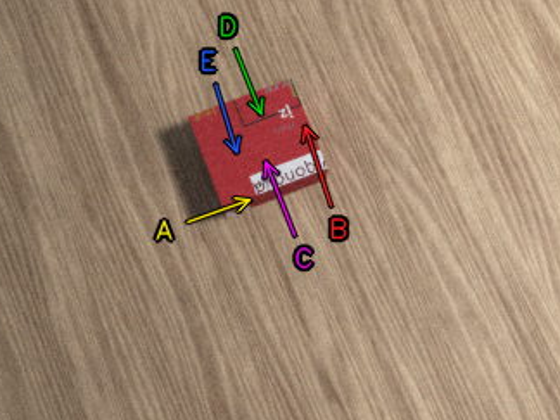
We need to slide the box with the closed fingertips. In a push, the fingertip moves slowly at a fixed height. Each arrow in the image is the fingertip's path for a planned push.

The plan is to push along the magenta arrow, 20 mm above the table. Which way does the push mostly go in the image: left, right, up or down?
up

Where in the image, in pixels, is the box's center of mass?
(258, 148)

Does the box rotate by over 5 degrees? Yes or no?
No
